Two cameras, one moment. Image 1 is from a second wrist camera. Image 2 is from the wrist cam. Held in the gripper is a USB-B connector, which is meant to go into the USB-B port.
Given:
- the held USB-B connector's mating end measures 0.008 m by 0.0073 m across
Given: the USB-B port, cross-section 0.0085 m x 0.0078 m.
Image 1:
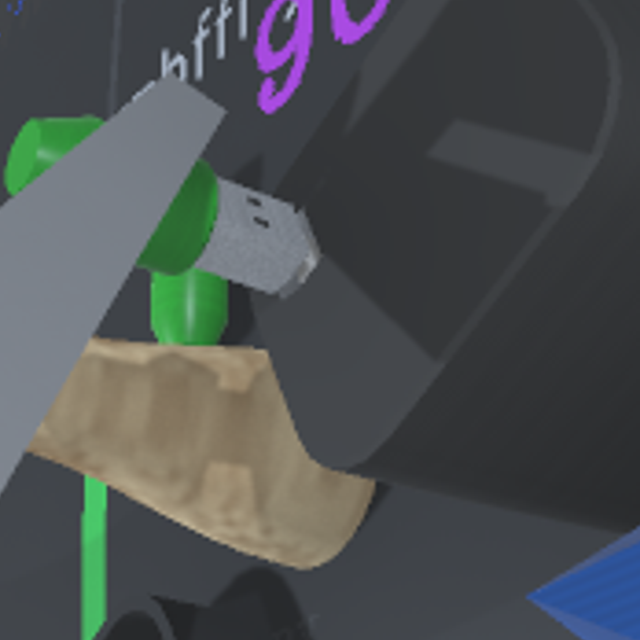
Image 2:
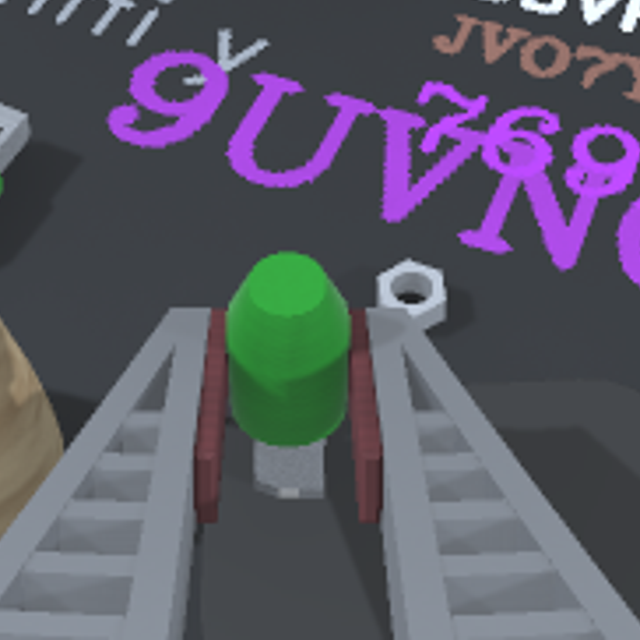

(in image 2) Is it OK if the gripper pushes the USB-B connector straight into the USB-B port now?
Yes. It's lined up and straight, so push it straight in.
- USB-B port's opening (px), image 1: (293,257)
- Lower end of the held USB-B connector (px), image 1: (285,253)
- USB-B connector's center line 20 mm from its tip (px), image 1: (122,194)
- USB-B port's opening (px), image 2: (288,466)
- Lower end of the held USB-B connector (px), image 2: (289,460)
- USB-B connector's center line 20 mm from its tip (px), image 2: (288,354)
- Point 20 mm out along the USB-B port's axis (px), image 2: (287,363)
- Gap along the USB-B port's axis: 1.1 mm
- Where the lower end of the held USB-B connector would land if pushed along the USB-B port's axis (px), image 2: (289,465)
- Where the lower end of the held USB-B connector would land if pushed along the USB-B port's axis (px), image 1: (293,256)
